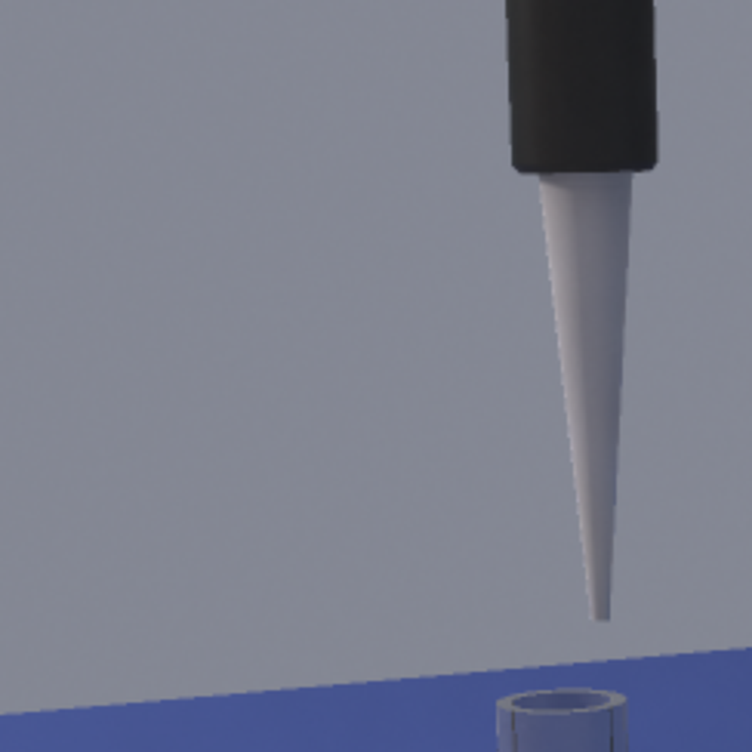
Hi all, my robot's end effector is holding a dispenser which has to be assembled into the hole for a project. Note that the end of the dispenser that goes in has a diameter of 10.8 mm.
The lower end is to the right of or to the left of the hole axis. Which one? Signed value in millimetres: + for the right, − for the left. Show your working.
Lower end at [600, 620], hole at [561, 701]
Gap along the axis ≈ 7.2 mm
Pushed straight in, it lands at [602, 680]
Its miss has a component of 41.7 px to the right
Scale that way ≈ 8.72 px/mm
Offset = 41.7 / 8.72 = 4.8 mm
Final answer: 4.8

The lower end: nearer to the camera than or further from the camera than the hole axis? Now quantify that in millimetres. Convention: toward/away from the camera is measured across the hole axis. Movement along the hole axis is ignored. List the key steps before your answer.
Lower end at [600, 620], hole at [561, 701]
Gap along the axis ≈ 7.2 mm
Pushed straight in, it lands at [602, 680]
Its miss has a component of 18.6 px further from the camera
Scale that way ≈ 1.55 px/mm
Offset = 18.6 / 1.55 = 12.0 mm
Final answer: Further, 12.0 mm

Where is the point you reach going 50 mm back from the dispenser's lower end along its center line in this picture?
[586, 187]

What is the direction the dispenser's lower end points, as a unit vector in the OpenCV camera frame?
[0.02, 0.99, 0.14]
